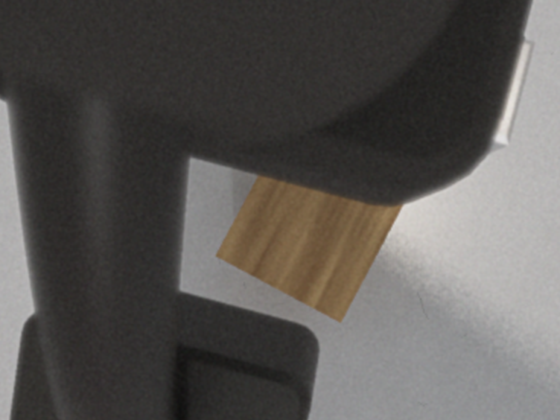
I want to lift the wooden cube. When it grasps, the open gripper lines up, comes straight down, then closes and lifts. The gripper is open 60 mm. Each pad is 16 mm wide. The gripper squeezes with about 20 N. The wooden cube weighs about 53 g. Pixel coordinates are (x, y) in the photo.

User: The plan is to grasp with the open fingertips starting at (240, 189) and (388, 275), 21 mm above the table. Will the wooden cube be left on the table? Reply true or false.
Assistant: false
